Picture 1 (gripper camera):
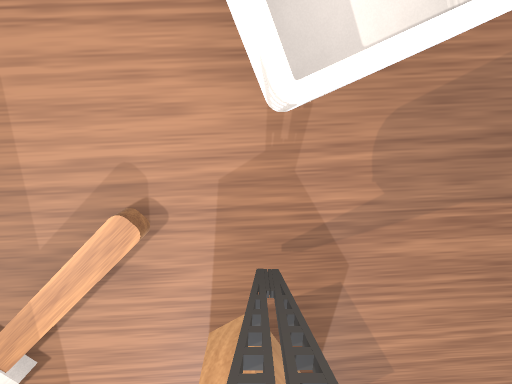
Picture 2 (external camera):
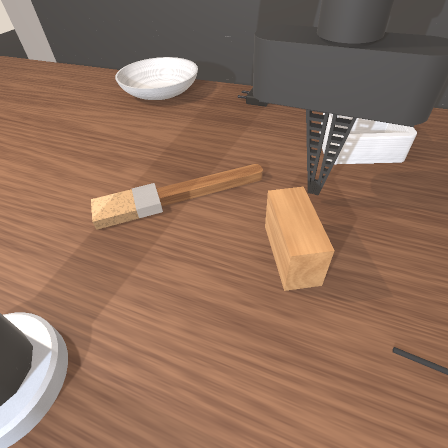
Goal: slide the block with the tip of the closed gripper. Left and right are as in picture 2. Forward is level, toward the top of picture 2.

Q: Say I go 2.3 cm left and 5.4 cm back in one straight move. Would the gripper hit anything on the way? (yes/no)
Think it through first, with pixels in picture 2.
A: Path of the gripper's tip: [313, 193] to [300, 231]
Height above the table: 1.5 cm to 1.5 cm
After 3.2 cm, a finger hits the block at [303, 186].
Answer: yes
